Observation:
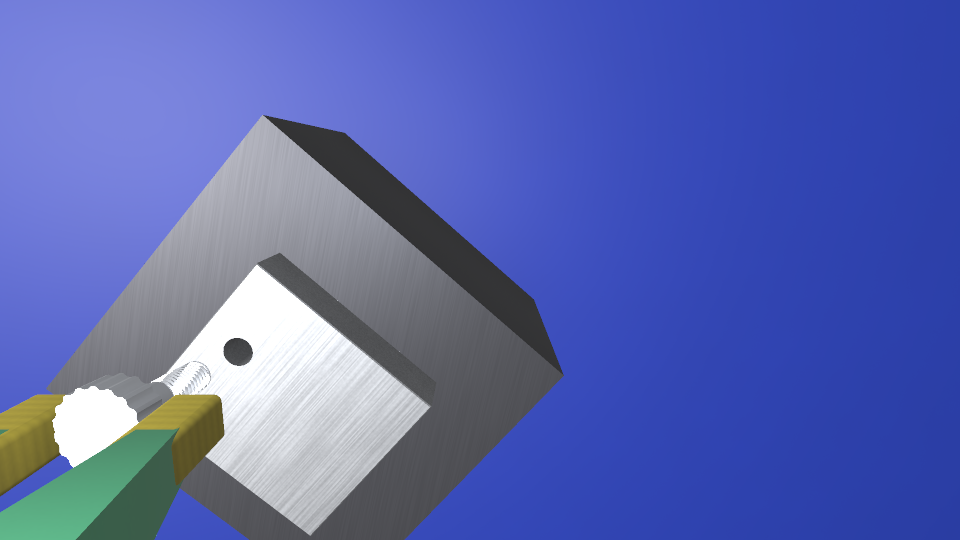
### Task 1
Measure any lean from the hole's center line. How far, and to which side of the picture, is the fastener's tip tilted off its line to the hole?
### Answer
5° to the right
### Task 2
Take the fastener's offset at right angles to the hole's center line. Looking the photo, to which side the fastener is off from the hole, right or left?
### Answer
Right
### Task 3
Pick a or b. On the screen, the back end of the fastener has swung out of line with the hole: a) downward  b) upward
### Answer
b
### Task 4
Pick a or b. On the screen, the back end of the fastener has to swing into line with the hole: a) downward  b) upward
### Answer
a
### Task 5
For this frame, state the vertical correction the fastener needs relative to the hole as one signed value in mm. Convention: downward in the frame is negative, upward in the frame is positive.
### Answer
-3.2 mm
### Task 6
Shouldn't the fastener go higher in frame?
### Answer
No
